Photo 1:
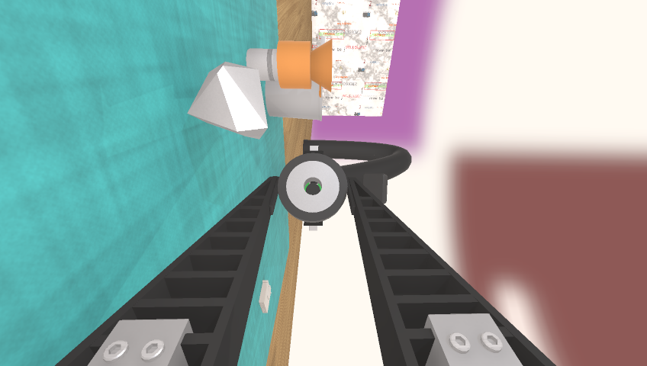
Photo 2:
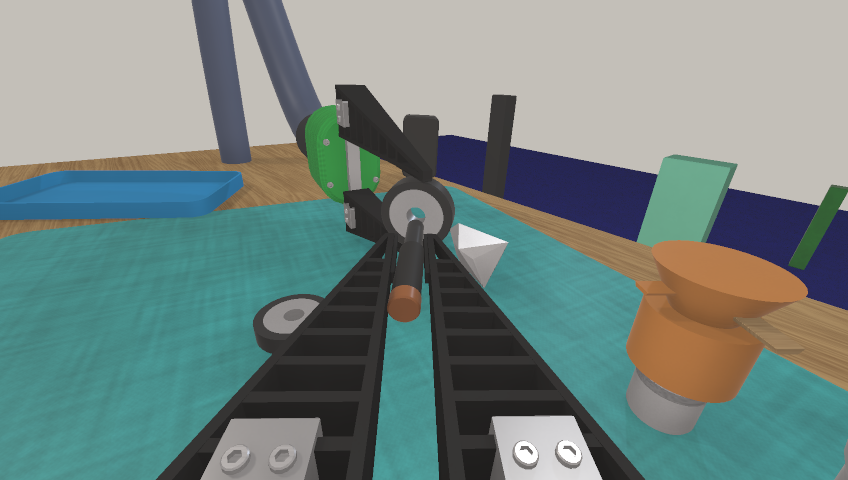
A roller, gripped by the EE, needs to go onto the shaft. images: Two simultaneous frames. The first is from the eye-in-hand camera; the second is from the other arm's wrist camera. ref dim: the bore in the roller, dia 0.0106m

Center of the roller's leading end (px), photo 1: (313, 189)
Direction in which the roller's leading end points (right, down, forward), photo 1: [-0.05, 0.23, 0.97]
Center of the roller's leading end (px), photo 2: (415, 216)
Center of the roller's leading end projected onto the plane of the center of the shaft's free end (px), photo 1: (313, 190)
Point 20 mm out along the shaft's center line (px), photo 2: (417, 211)
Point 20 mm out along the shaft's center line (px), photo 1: (313, 188)
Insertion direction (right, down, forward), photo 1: [-0.06, 0.06, 1.00]
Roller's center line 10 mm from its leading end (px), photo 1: (312, 186)
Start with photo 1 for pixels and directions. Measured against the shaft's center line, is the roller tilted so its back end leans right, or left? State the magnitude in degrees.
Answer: 0°
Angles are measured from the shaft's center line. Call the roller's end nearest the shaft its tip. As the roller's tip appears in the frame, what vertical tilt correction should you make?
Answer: Tip tilted up
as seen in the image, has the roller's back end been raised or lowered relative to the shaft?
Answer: it's been raised.
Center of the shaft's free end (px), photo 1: (313, 189)
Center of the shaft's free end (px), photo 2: (415, 227)
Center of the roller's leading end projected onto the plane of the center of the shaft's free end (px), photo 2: (414, 227)
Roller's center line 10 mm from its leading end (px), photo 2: (419, 209)
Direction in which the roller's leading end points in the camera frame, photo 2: [-0.20, 0.44, -0.88]
